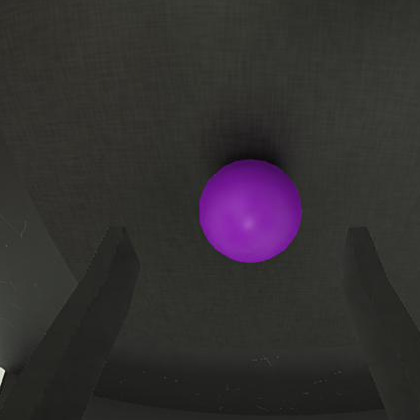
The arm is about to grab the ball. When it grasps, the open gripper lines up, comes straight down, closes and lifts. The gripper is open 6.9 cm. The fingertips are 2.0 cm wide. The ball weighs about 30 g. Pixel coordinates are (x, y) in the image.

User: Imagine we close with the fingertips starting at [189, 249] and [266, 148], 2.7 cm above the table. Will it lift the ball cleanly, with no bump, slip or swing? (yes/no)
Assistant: yes
